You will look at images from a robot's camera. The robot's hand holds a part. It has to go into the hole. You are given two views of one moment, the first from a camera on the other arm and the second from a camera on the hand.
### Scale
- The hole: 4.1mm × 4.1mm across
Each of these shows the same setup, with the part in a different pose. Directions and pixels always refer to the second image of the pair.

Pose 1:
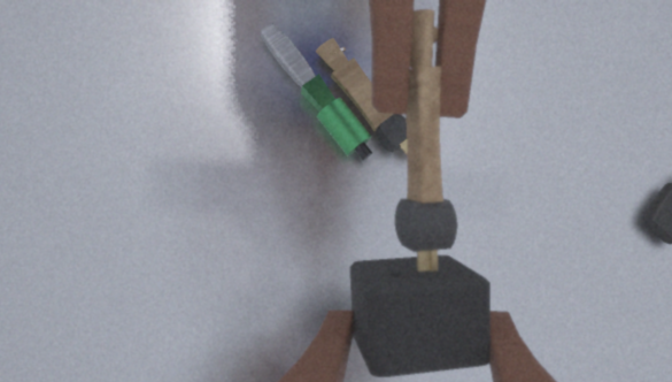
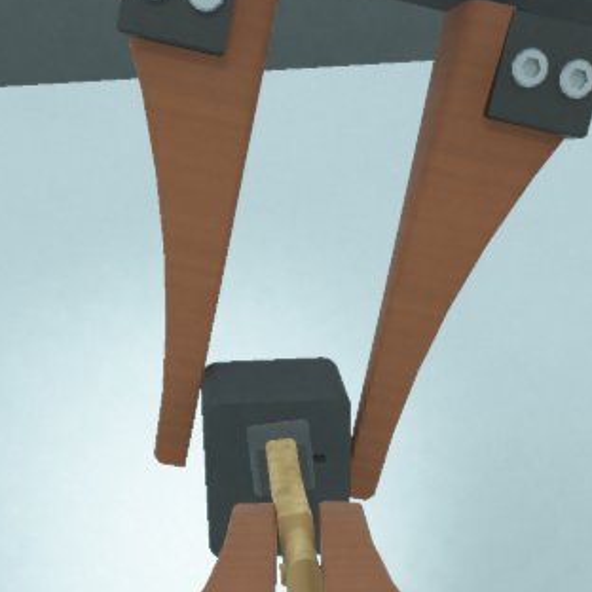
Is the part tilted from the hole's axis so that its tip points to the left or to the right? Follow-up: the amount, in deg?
0.2° left

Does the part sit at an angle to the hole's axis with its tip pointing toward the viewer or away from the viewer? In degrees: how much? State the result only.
0.7° away

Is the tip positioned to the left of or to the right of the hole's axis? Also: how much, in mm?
5.1 mm left

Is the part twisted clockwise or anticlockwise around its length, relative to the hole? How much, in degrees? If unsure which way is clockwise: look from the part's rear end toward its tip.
5.1° anticlockwise

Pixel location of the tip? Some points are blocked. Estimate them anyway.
(276, 433)

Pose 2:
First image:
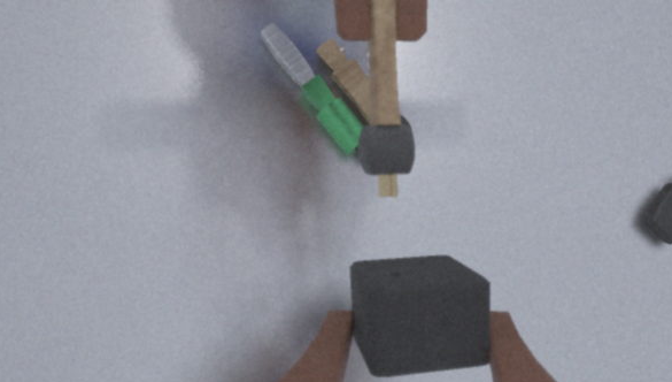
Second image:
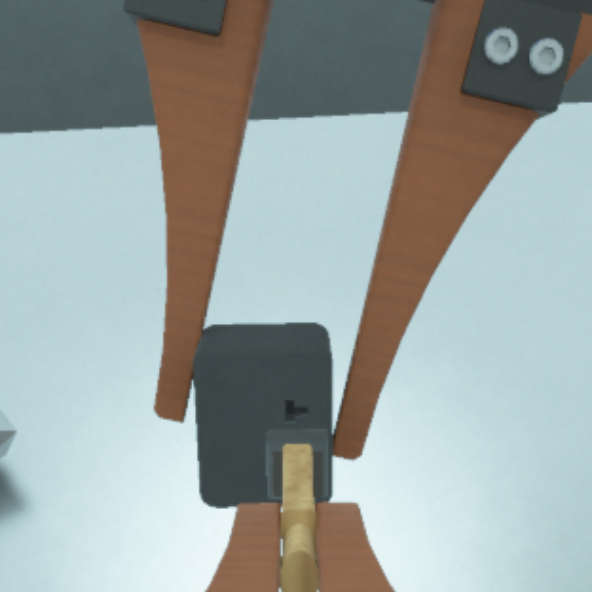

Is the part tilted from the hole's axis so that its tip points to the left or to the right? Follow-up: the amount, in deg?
0.0°

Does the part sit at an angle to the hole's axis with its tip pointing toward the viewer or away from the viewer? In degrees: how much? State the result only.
0.0°

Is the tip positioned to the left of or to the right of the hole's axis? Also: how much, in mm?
0.0 mm

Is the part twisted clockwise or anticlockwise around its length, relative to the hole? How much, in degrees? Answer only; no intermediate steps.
0.0°

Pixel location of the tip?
(297, 442)

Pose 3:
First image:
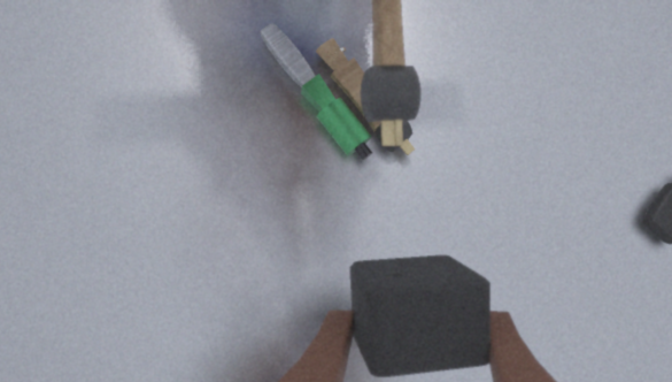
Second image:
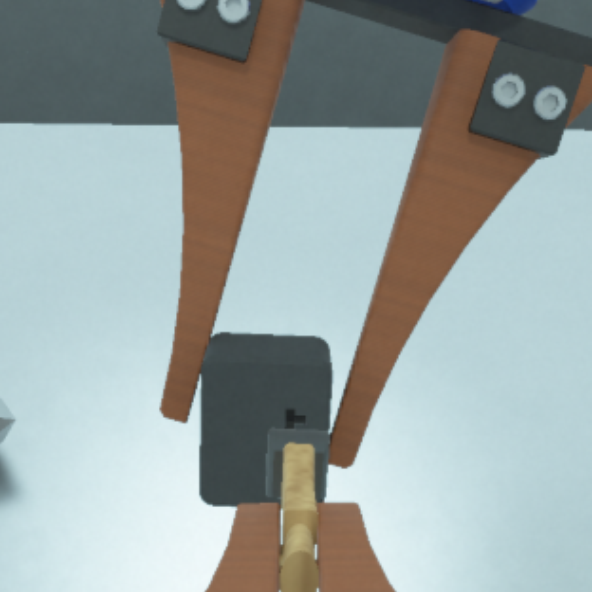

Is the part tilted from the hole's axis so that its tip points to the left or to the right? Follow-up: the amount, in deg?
0.0°

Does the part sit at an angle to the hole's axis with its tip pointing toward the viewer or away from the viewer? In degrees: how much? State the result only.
0.0°

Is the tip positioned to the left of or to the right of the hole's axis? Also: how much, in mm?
0.1 mm right

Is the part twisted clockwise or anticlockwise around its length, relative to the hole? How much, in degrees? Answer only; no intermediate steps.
0.1° clockwise

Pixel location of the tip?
(297, 442)
